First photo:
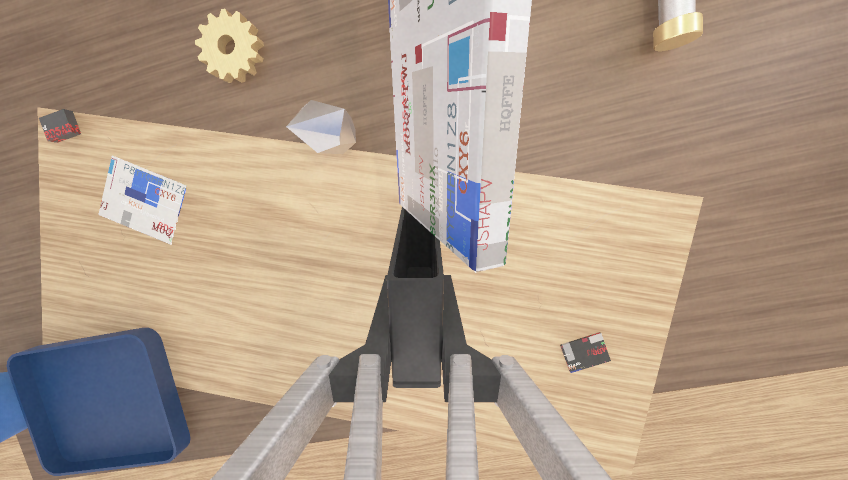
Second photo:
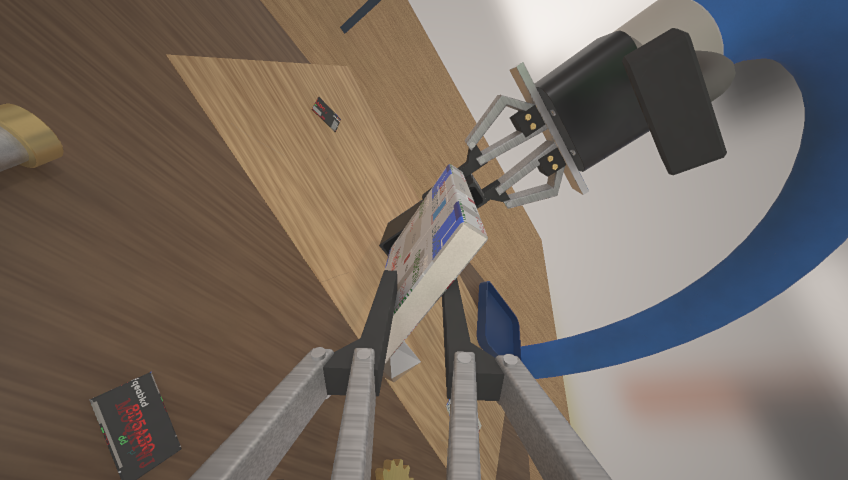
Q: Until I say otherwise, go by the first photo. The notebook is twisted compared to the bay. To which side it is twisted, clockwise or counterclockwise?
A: Counterclockwise
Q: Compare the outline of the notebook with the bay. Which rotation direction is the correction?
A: Clockwise
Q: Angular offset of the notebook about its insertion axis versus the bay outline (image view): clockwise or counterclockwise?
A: counterclockwise
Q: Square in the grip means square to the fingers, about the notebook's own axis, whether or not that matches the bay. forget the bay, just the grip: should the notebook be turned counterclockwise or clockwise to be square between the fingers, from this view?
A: counterclockwise
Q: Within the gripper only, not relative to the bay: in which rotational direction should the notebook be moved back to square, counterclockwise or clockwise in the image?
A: Counterclockwise
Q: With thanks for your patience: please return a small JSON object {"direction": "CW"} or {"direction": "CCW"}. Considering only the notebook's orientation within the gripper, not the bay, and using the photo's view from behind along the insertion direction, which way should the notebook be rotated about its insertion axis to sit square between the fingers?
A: {"direction": "CCW"}
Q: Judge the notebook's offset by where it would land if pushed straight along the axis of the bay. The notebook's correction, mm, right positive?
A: -10.5 mm
